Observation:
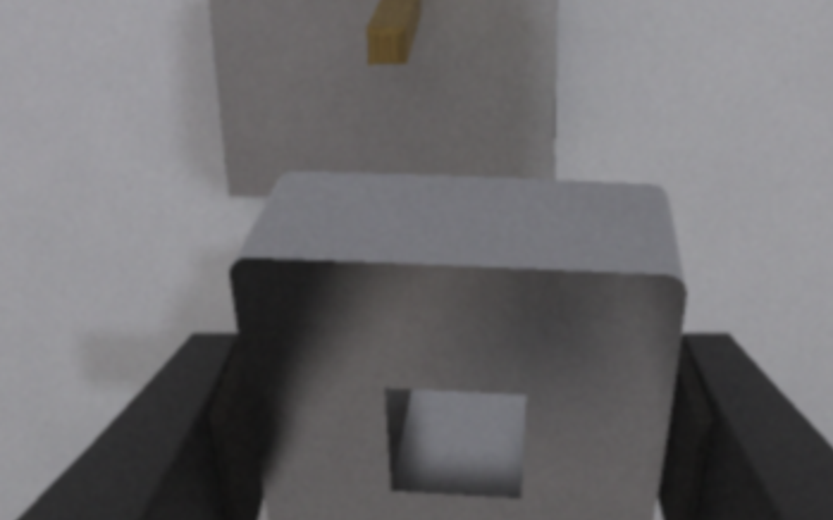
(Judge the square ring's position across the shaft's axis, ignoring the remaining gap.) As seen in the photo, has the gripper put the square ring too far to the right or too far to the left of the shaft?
It has put it too far to the right.
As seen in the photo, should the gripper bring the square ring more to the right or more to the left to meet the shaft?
It should bring it more to the left.
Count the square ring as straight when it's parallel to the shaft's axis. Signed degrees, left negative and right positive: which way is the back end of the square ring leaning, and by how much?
-3°
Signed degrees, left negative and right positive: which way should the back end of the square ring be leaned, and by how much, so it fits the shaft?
+3°
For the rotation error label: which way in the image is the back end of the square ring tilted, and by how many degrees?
Left, 3°
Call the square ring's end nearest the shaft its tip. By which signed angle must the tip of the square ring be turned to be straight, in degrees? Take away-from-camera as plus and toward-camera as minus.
+4°
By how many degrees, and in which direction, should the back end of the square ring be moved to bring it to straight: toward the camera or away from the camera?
4°, toward the camera
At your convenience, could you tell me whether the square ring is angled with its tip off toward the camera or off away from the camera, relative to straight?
Toward
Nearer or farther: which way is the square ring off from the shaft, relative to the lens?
Farther
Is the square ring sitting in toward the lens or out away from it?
out
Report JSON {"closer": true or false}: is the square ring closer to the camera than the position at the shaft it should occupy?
{"closer": false}
